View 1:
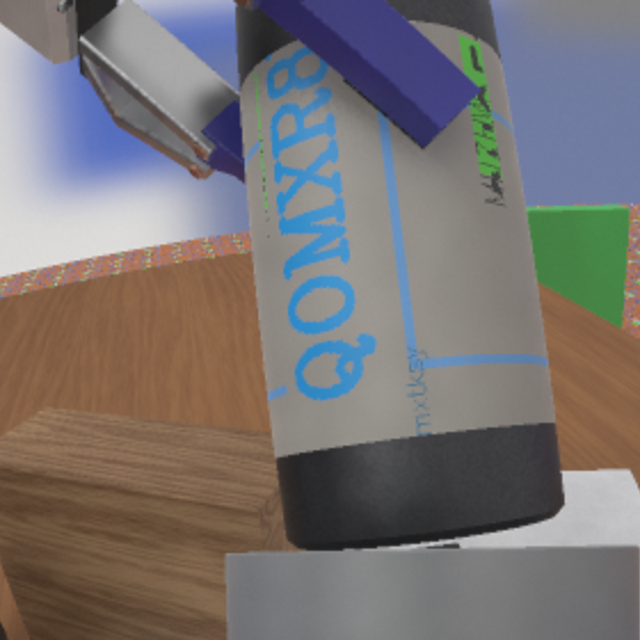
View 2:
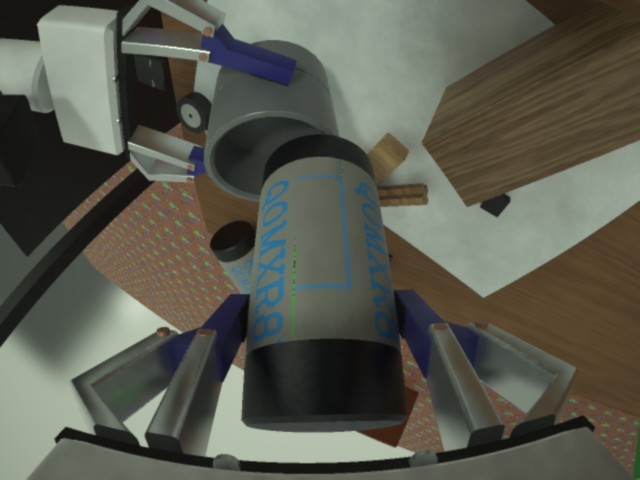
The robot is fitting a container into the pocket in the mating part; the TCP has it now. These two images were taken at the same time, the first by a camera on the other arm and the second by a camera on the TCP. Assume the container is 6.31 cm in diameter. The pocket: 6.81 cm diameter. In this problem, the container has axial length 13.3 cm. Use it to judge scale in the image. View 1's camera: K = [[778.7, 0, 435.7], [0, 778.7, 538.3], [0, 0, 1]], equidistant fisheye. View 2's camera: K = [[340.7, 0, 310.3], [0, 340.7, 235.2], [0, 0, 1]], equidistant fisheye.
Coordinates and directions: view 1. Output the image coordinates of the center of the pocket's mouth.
(432, 549)
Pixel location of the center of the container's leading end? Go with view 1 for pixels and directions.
(426, 528)
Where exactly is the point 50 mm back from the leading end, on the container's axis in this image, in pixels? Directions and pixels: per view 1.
(399, 309)
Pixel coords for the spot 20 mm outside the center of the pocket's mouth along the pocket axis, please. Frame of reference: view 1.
(430, 446)
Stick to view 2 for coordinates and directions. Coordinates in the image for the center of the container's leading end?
(318, 175)
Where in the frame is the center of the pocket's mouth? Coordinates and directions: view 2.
(273, 164)
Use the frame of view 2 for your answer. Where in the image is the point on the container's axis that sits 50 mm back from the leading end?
(320, 247)
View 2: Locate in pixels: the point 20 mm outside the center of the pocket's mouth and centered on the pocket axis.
(274, 192)
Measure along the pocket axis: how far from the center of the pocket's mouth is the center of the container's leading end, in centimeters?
0.49 cm
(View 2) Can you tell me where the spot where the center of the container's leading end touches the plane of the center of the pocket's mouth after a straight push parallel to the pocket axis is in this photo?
(317, 169)
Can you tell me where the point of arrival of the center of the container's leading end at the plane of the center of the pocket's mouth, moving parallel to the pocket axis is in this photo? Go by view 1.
(427, 550)
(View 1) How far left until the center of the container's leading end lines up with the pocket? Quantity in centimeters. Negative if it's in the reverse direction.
-0.11
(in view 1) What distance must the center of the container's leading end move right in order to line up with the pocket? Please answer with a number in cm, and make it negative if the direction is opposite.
0.11
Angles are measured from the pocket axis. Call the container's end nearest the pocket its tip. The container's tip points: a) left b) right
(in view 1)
b
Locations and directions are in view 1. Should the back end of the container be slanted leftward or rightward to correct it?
It should be slanted rightward.
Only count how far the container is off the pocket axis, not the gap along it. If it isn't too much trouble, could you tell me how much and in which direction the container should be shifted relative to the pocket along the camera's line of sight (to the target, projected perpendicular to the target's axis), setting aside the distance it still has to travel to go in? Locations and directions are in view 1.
26.4 mm toward the camera
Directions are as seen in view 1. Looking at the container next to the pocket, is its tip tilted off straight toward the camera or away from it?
Its tip is tilted off away from the camera.
